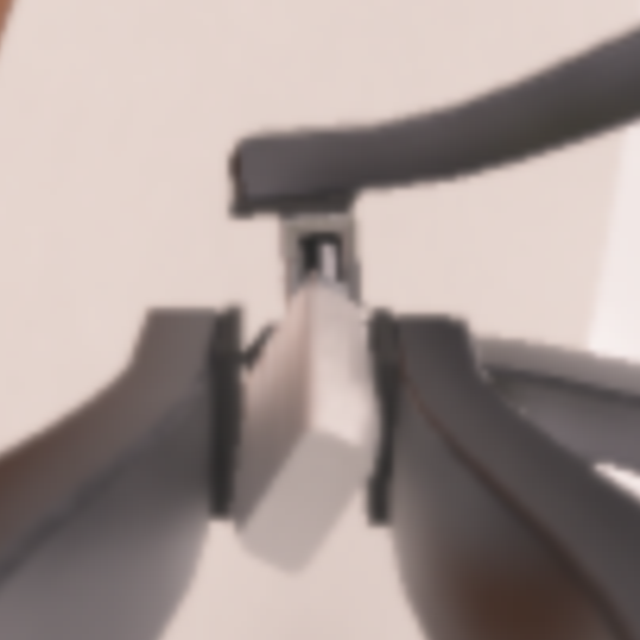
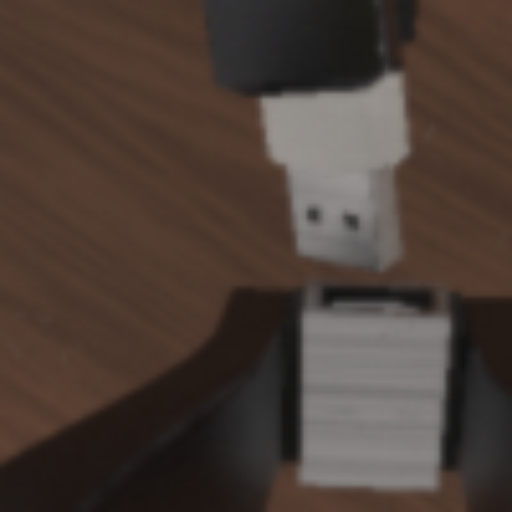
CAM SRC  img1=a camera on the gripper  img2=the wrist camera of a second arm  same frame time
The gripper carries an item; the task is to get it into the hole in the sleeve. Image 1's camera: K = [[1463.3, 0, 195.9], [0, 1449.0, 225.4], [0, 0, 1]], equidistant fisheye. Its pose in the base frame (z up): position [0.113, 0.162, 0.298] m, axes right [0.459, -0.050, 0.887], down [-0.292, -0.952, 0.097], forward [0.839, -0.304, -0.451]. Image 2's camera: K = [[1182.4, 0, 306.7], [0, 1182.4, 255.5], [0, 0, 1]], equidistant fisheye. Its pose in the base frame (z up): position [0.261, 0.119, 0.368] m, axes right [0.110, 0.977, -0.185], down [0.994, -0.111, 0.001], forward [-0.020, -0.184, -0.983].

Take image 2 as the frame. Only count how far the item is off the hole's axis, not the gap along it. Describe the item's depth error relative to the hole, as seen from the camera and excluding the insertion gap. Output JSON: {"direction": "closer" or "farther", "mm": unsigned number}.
{"direction": "farther", "mm": 3.0}

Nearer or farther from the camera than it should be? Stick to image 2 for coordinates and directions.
farther

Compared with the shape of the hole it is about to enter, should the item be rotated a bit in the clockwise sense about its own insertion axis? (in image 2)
No

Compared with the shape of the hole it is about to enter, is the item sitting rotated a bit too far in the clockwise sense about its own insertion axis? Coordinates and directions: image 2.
Yes

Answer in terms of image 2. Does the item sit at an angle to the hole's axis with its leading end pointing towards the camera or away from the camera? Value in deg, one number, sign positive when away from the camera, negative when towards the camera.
-3

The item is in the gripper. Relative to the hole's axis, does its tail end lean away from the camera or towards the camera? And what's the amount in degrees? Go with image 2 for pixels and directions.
Away, 3°

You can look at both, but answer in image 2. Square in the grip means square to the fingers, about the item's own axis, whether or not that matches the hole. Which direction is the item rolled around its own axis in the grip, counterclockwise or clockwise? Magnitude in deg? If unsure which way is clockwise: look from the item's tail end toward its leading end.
Clockwise, 28°

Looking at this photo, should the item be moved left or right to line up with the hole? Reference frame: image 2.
It should be moved right.

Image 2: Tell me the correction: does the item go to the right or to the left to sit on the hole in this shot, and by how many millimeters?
To the right, 3.3 millimeters

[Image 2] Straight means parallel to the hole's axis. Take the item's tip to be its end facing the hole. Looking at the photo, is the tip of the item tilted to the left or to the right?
To the right.

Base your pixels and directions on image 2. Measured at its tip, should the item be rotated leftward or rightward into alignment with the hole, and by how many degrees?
Leftward, 7°

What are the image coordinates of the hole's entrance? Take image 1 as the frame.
(323, 284)

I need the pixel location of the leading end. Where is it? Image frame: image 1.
(302, 318)

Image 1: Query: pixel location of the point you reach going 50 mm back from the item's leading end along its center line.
(305, 500)

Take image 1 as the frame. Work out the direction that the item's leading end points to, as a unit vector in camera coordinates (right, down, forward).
[0.06, -0.25, 0.97]

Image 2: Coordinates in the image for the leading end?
(349, 257)

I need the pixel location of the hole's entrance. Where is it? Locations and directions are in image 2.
(376, 297)

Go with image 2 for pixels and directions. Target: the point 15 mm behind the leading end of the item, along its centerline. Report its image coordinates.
(335, 133)

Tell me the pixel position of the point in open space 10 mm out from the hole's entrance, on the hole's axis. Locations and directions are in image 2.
(379, 218)

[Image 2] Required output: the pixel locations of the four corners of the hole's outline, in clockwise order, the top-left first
(323, 285), (431, 289), (432, 310), (320, 306)

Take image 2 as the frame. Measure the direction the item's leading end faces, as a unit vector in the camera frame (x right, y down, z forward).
[0.12, 0.91, 0.39]

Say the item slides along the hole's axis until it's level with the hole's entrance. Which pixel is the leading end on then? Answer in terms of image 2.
(349, 284)

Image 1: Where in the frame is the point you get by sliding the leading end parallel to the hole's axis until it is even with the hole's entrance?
(301, 313)

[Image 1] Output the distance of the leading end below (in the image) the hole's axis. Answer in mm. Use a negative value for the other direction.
3.6

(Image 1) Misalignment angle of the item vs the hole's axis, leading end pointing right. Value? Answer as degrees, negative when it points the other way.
2

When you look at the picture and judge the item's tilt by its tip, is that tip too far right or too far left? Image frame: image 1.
The tip is too far right.
